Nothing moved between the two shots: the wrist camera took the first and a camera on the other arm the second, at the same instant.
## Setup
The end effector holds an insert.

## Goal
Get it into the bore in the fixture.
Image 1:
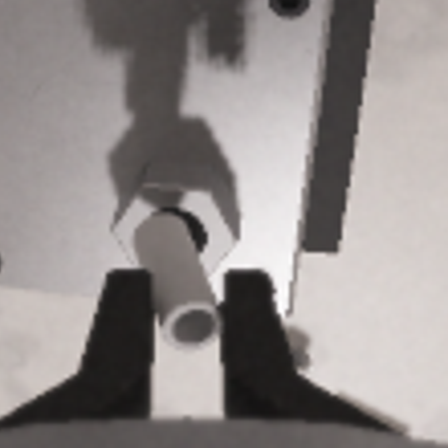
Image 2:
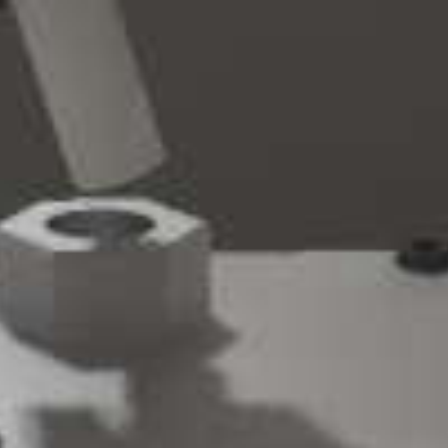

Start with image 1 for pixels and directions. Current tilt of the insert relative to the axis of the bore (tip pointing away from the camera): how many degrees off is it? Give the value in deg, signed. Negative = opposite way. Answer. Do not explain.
4

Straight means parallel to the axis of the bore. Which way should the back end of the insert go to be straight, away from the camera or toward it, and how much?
Away from the camera, 4 degrees.

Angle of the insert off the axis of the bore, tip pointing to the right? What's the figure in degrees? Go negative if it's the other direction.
-18

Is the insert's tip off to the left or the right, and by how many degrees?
The left, 18°

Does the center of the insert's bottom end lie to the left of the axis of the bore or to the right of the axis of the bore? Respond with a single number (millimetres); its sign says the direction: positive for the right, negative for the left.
-1.7

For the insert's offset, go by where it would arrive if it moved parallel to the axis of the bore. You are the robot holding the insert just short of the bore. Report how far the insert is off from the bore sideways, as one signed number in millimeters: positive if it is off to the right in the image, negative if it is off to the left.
-1.7 mm

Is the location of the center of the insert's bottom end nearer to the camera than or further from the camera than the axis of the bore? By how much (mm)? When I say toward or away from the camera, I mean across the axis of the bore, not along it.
2.5 mm nearer

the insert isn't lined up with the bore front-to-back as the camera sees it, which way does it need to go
back, away from the camera
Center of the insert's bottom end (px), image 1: (160, 238)
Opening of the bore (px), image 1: (173, 236)
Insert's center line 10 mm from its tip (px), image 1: (176, 281)
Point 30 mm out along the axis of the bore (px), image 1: (144, 384)
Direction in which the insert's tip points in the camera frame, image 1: [-0.22, -0.50, 0.84]
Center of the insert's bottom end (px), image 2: (119, 169)
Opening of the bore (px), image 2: (100, 224)
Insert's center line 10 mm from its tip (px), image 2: (77, 42)
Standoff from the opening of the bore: 4.9 mm
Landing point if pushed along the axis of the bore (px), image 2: (120, 233)
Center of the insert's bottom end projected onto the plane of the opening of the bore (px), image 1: (164, 218)
